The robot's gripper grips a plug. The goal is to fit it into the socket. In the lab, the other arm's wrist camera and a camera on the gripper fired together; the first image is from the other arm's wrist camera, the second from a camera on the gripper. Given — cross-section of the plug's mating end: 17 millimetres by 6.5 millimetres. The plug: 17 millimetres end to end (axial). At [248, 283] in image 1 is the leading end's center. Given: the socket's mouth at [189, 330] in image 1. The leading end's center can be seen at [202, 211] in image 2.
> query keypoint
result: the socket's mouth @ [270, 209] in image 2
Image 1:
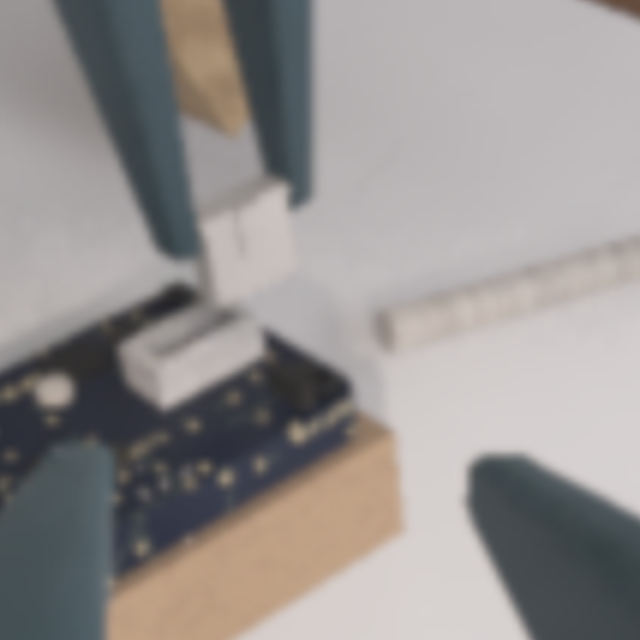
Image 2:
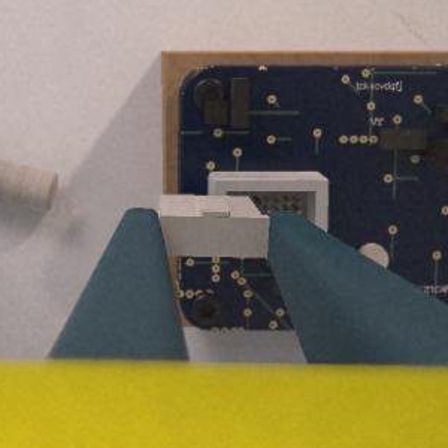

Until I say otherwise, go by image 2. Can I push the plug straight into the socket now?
No. Move the plug 13.7 mm to the right. Then guide it straight in.
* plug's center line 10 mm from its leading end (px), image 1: [239, 234]
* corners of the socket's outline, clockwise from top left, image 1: [137, 343], [217, 302], [241, 316], [160, 359]
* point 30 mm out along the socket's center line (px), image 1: [162, 177]
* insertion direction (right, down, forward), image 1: [0.16, 0.85, 0.50]
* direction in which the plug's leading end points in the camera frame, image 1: [0.19, 0.85, 0.48]
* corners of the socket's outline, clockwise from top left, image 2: [225, 191], [316, 191], [315, 227], [225, 227]
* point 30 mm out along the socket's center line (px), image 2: [306, 250]
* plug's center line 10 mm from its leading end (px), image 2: [209, 225]
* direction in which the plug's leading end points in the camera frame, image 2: [-0.03, -0.15, 0.99]
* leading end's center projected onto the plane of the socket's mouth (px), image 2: [201, 207]
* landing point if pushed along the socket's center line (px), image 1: [251, 299]
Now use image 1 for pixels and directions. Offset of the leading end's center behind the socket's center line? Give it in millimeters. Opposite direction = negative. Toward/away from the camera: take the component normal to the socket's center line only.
6.9
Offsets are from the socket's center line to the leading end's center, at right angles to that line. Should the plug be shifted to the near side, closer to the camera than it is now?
Yes
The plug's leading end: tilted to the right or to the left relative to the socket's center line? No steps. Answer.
right
